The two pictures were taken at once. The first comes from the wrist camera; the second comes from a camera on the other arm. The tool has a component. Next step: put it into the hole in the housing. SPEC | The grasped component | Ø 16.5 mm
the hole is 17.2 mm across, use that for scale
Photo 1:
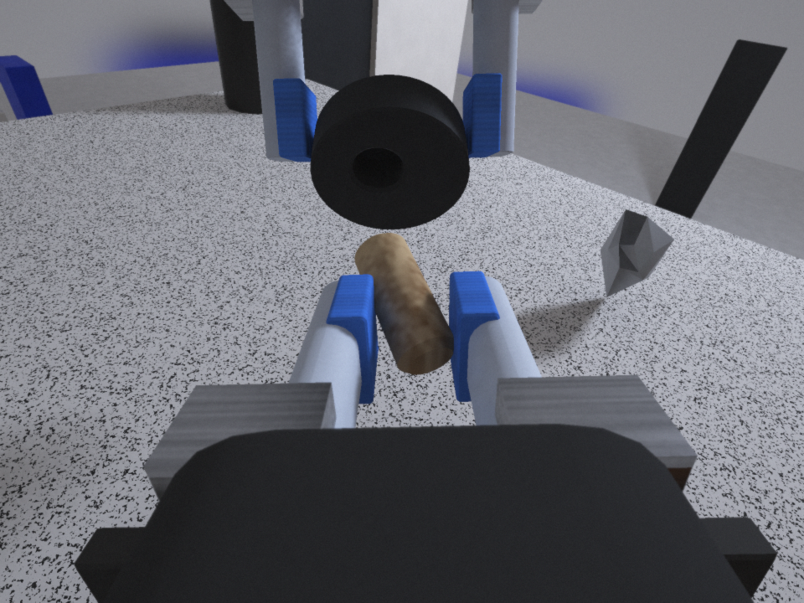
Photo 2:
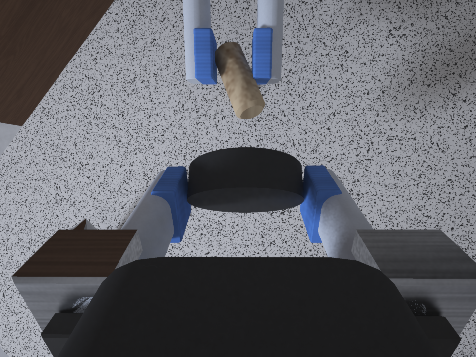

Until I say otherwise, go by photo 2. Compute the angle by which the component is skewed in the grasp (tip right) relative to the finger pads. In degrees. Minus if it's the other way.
20

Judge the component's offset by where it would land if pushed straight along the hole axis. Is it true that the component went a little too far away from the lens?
Yes

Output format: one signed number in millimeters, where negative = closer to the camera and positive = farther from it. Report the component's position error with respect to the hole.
2.3

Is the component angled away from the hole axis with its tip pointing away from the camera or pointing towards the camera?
away

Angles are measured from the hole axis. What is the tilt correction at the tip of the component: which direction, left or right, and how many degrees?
Left, 20°

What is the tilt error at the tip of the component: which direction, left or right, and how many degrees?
Right, 20°

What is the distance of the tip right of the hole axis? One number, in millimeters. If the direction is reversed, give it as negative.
-0.5
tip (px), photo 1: (378, 248)
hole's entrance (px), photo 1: (378, 171)
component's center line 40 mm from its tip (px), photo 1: (429, 359)
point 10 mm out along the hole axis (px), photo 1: (377, 193)
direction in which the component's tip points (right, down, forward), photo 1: [-0.35, -0.77, 0.53]
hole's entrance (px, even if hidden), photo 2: (253, 166)
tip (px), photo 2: (251, 112)
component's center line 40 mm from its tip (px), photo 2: (226, 51)
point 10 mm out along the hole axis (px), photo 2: (253, 147)
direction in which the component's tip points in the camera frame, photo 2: [0.34, 0.91, -0.24]
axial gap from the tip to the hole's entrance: 30.8 mm
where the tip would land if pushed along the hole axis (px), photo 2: (252, 168)
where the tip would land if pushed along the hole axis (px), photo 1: (379, 176)

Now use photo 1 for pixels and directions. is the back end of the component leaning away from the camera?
no

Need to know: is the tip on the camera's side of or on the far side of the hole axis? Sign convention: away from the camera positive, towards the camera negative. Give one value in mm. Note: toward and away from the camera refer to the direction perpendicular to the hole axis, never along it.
2.3
